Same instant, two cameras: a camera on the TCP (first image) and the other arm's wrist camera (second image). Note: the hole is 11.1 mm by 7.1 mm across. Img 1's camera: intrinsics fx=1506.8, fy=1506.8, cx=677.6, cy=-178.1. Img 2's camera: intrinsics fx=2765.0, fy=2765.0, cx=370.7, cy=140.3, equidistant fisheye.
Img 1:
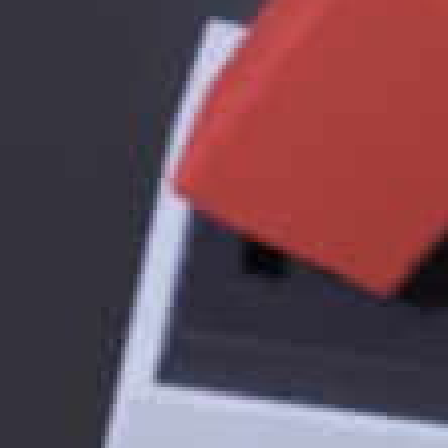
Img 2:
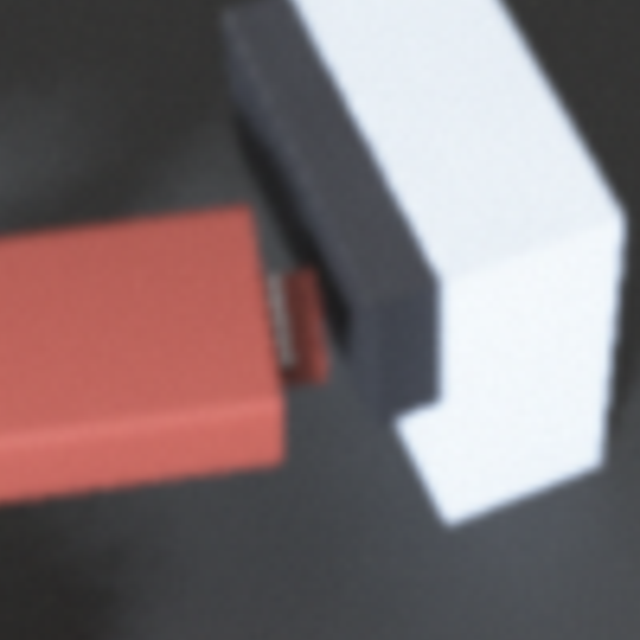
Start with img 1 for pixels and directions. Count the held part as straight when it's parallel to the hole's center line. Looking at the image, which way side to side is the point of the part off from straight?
Left
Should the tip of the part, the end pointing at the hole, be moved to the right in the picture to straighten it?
Yes
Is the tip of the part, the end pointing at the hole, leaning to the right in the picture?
No
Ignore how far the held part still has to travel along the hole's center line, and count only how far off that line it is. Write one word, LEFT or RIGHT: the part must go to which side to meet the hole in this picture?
RIGHT
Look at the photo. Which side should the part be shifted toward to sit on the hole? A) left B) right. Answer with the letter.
B
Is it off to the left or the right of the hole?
left
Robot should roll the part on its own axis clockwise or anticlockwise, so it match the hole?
anticlockwise
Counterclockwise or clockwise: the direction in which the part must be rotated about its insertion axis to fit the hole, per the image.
counterclockwise
